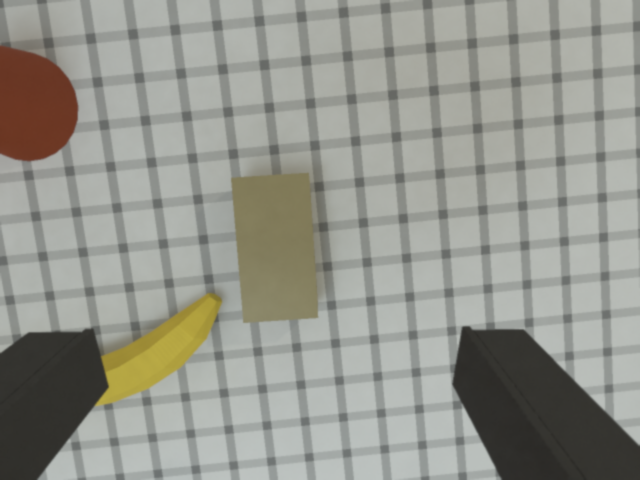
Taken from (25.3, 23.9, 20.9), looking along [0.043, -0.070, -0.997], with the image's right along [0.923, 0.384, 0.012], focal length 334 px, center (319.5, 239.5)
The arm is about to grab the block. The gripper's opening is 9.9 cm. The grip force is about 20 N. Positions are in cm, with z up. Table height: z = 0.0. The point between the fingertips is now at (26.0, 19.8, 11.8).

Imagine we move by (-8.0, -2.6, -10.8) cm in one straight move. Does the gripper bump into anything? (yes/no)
yes
